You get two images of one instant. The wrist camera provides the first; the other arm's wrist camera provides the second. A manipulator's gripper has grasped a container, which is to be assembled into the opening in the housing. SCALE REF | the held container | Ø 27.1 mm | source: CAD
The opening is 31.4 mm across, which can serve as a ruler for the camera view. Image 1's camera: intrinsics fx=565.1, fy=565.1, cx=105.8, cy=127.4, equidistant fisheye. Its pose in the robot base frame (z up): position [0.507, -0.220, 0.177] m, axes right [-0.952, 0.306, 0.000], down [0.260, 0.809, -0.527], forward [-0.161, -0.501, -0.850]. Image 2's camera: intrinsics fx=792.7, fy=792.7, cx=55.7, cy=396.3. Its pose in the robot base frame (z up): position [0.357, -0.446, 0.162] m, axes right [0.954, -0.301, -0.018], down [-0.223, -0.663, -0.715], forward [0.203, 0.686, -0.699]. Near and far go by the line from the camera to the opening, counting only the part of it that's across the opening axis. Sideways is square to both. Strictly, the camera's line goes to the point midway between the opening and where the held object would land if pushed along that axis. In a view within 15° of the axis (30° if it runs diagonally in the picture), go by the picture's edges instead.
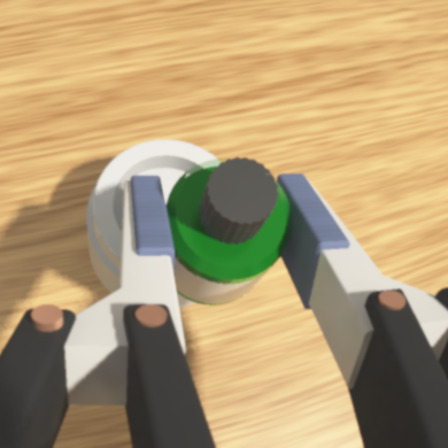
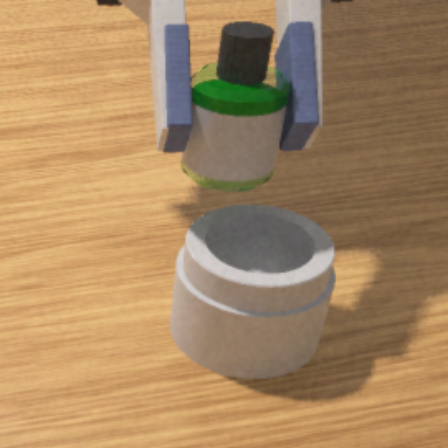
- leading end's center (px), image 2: [225, 173]
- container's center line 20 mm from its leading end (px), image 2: [236, 106]
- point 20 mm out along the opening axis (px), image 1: [176, 171]
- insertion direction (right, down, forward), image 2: [0.02, 0.72, 0.70]
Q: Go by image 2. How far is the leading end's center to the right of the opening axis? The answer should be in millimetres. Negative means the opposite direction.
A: -12.9
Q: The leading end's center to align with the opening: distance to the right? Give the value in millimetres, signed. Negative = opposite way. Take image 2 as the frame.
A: 12.9
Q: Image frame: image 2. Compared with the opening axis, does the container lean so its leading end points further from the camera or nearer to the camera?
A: nearer
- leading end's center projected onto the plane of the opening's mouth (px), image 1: [203, 268]
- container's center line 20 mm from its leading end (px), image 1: [224, 227]
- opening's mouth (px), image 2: [259, 242]
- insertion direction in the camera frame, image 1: [0.00, 0.53, 0.85]
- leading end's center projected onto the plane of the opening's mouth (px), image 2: [220, 207]
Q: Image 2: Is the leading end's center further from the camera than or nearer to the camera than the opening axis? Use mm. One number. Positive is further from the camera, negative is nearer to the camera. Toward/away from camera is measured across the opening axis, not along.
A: 16.6
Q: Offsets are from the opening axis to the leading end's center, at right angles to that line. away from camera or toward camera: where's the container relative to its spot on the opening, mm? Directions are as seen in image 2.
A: away from camera, 16.6 mm
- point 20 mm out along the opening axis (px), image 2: [271, 179]
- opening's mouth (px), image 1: [168, 203]
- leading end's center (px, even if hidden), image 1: [210, 254]
